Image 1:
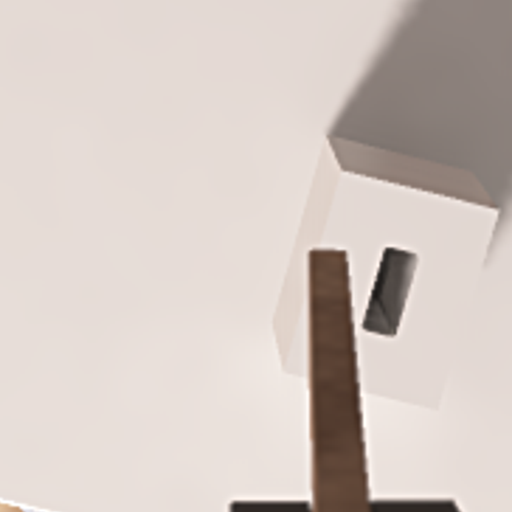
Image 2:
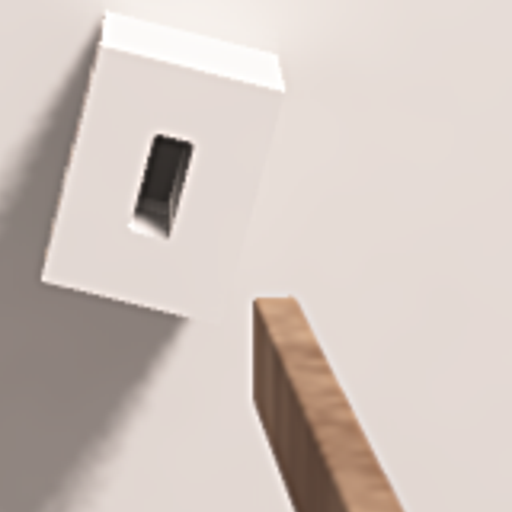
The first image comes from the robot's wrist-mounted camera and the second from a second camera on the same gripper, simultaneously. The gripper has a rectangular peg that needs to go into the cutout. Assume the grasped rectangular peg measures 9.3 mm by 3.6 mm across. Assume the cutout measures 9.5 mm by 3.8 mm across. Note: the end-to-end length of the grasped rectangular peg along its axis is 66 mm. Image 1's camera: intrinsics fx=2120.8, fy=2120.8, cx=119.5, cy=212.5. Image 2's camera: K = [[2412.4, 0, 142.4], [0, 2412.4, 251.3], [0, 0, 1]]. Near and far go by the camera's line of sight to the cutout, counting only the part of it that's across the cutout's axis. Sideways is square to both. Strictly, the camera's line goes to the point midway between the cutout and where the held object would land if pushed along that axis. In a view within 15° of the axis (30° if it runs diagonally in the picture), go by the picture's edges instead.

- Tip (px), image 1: (327, 297)
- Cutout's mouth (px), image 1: (390, 292)
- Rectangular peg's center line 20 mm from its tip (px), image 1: (331, 372)
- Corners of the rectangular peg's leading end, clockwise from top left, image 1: (308, 249), (347, 249), (346, 345), (307, 344)
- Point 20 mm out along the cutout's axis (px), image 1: (415, 349)
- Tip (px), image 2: (275, 352)
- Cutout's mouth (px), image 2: (161, 187)
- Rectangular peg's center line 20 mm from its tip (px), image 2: (307, 425)
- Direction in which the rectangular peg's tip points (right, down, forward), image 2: [-0.06, -0.23, 0.97]
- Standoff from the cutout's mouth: 27.1 mm
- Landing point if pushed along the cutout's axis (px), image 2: (262, 264)
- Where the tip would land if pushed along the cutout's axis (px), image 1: (303, 225)
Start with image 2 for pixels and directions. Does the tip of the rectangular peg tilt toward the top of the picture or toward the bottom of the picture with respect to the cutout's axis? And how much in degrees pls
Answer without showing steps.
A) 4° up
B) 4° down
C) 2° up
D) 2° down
D
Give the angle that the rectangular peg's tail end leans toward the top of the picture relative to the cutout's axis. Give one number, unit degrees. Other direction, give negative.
2
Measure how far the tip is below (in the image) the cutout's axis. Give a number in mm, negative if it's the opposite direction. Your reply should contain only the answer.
7.3
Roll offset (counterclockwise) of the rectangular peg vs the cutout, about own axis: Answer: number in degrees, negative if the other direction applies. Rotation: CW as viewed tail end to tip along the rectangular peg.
15
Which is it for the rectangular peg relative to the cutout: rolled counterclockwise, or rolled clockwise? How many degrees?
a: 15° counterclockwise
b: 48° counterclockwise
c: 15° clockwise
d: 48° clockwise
a
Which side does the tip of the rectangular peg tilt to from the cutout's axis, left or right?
Left
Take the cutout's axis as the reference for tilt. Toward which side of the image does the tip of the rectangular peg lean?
Left
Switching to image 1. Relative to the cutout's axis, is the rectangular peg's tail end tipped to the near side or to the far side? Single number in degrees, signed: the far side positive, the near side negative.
0
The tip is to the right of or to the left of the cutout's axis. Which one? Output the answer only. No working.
Left
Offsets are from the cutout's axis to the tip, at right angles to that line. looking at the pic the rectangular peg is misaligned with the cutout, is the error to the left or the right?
to the left
